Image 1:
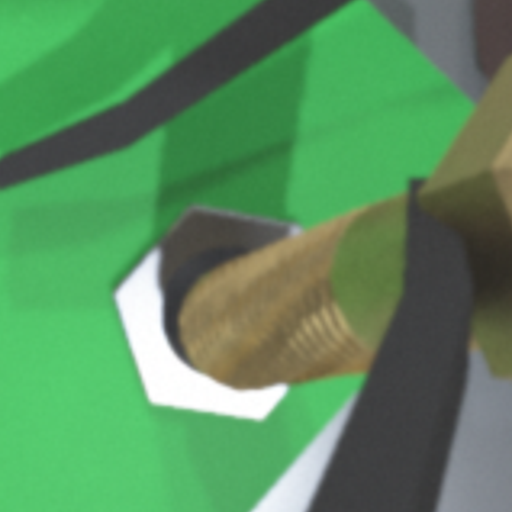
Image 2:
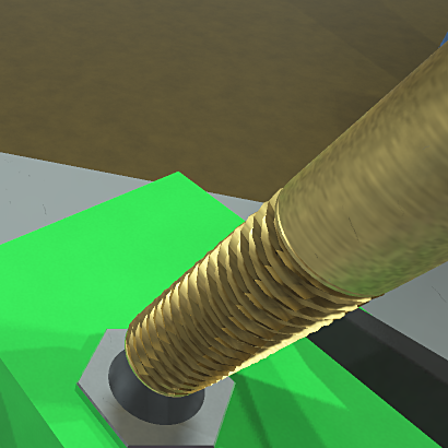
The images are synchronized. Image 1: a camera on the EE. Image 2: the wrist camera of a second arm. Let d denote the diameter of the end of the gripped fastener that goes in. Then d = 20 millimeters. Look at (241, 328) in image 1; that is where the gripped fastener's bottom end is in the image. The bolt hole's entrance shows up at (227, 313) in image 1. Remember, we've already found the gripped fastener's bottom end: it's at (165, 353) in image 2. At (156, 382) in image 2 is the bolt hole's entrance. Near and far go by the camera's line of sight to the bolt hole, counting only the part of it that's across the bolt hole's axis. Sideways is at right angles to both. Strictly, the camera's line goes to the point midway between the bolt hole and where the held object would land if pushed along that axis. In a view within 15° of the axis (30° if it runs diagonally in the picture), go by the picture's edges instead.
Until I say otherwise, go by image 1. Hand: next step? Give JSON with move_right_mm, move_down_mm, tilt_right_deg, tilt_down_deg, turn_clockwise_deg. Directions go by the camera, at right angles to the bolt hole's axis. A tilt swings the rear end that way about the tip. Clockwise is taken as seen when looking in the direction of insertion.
{"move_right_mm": 0.0, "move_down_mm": 0.0, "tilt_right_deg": -12, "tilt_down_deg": 17, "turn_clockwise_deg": 0}
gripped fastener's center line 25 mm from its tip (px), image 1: (310, 307)
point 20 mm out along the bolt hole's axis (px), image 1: (252, 340)
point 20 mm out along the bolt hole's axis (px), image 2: (174, 327)
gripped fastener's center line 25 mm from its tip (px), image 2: (231, 308)
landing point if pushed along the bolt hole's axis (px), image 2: (156, 382)
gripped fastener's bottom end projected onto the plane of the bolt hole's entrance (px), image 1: (227, 313)
